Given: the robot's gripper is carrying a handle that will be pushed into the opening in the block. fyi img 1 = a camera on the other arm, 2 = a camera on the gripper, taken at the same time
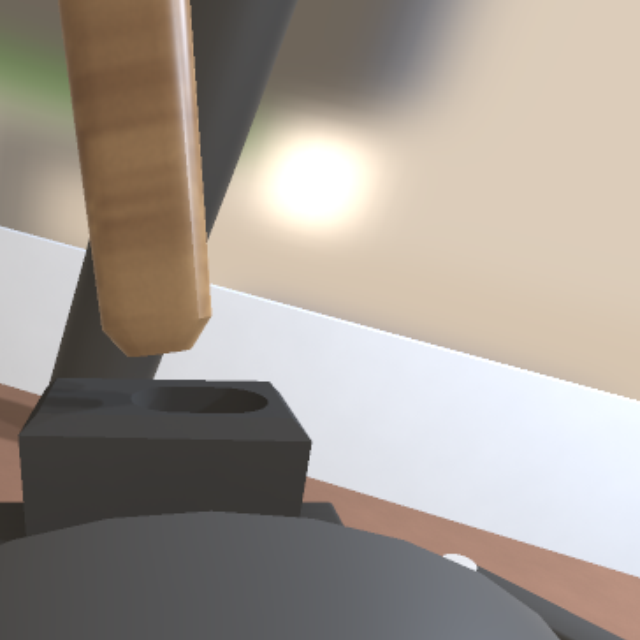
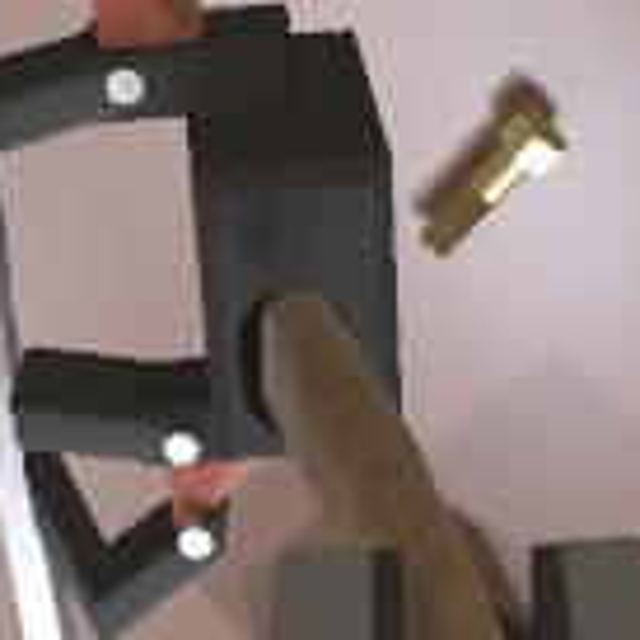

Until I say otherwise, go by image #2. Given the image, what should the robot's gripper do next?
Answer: Swing the handle's rear end 7 deg to the left and 8 deg away from the viewer, pivoting on its leading end. Twist it 4 deg anticlockwise, as seen from its rear end. Move the handle 6.1 mm away from the viewer. Then push it straight in.
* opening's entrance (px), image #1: (198, 399)
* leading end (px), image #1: (159, 352)
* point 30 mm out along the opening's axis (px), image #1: (214, 160)
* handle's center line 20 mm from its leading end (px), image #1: (143, 193)
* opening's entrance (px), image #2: (294, 361)
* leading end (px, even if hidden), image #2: (292, 342)
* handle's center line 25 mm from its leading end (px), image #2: (331, 412)
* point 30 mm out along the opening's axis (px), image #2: (312, 485)
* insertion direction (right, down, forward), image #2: [-0.10, -0.47, 0.88]
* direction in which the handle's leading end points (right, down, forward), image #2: [-0.20, -0.33, 0.92]
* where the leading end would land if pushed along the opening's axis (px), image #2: (288, 317)
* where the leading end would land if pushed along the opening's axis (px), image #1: (157, 398)
